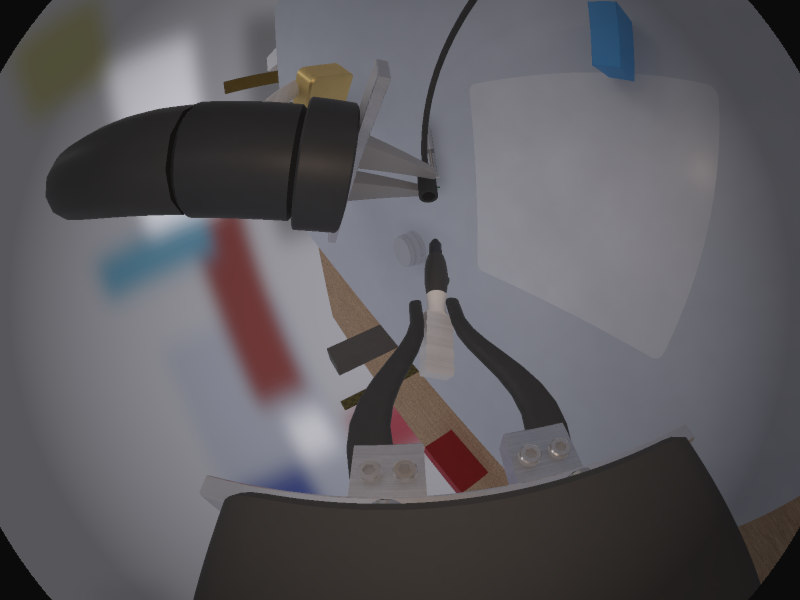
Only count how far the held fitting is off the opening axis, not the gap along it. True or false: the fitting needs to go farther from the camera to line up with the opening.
False

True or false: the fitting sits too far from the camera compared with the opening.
True

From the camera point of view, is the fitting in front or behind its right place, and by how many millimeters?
Behind, 3.6 mm

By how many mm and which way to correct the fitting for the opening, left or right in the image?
1.1 mm left

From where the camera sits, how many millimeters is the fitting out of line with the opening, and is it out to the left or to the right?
1.1 mm, to the right

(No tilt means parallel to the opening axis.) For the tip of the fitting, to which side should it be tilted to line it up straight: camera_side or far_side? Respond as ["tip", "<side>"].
["tip", "camera_side"]

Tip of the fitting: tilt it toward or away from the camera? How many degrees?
Toward, 14°

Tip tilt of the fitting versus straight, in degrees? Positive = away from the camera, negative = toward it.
+14°

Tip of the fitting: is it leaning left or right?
Right.

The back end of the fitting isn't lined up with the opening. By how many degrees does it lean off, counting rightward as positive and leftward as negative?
-3°
